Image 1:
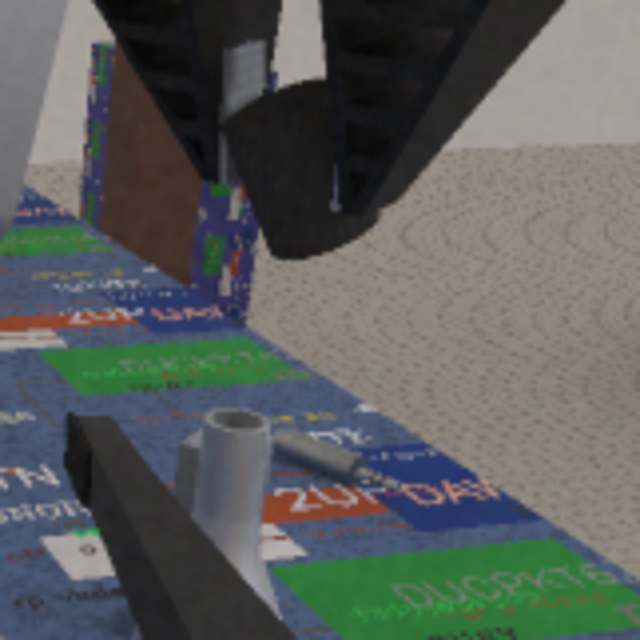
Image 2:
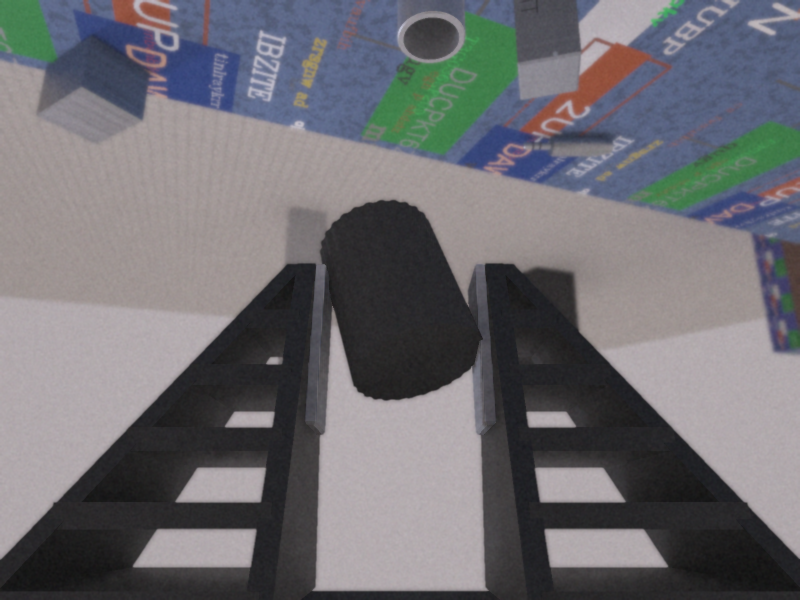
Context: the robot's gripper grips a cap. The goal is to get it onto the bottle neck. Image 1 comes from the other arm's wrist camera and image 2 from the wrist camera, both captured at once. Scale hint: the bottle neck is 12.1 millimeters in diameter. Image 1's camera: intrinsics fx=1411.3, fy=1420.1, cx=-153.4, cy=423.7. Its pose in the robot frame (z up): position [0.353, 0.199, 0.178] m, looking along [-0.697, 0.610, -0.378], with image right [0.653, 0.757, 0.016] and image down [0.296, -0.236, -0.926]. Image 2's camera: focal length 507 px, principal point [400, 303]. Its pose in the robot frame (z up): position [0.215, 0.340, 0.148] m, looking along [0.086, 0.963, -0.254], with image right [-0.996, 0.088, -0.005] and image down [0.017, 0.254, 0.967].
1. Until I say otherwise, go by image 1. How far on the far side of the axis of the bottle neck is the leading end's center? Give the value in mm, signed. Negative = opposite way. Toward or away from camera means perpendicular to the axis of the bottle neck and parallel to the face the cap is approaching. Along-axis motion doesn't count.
-1.4
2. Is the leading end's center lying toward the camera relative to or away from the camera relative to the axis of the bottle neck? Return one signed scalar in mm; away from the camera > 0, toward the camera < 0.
-1.4
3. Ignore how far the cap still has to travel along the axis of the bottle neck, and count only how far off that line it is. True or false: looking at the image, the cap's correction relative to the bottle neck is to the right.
False
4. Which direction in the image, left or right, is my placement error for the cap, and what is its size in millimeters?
Right, 10.5 mm
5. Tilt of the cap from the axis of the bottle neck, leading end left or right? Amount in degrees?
right, 26°
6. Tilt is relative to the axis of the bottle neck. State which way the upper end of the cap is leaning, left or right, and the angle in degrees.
Left, 26 degrees
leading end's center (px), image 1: [324, 233]
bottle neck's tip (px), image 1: [237, 419]
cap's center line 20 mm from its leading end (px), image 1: [284, 128]
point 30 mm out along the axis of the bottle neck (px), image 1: [257, 263]
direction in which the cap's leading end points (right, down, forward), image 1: [0.45, 0.83, 0.33]
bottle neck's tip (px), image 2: [431, 39]
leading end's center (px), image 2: [376, 244]
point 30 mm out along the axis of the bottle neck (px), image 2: [433, 194]
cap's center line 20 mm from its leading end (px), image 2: [410, 340]
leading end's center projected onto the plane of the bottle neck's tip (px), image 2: [380, 59]
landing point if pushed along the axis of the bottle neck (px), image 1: [295, 430]
